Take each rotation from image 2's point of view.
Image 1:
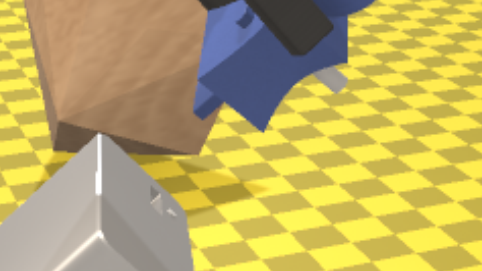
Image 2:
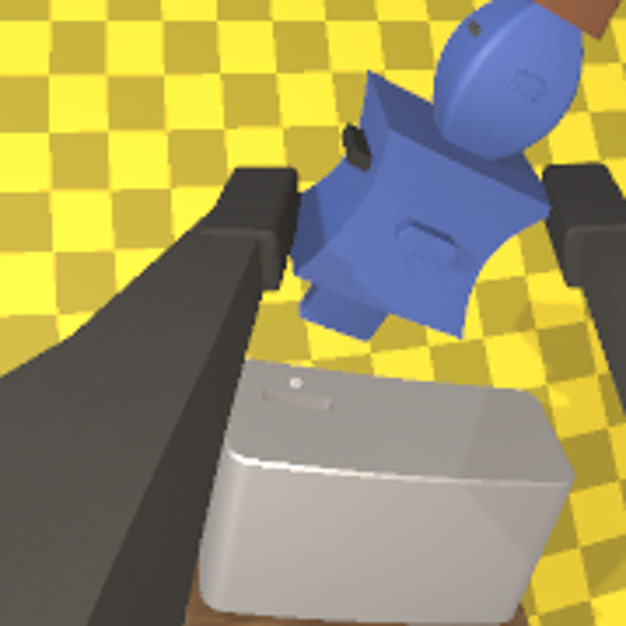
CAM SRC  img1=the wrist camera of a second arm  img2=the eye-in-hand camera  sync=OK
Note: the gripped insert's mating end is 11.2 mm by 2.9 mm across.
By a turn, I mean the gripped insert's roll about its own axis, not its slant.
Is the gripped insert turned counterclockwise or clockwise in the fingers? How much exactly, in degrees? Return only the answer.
13° counterclockwise

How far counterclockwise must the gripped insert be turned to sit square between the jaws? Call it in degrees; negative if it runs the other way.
-13

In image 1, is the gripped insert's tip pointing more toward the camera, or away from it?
away
